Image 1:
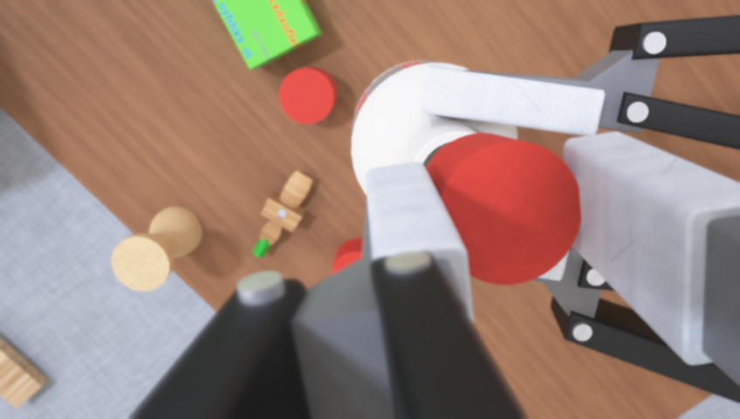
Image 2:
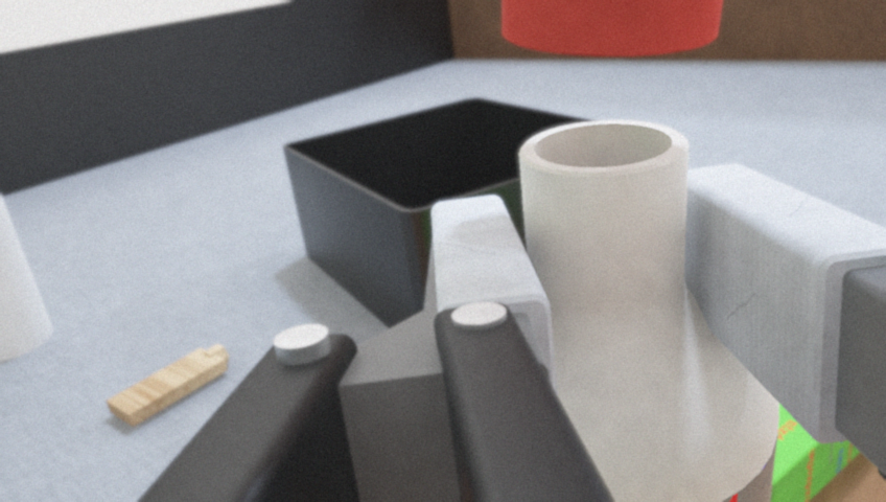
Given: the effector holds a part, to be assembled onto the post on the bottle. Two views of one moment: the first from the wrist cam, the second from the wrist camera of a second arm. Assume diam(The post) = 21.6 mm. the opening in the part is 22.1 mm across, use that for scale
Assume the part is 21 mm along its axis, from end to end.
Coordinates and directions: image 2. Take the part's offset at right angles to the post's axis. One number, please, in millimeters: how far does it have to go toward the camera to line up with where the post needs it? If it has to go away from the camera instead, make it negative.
-2 mm
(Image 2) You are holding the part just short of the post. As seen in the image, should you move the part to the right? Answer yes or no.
No
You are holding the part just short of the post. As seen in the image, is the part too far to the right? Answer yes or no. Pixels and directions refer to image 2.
Yes
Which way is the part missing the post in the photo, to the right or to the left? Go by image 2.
It's missing it to the right.
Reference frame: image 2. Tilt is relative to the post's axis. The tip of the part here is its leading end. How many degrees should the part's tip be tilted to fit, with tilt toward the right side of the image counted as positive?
5°
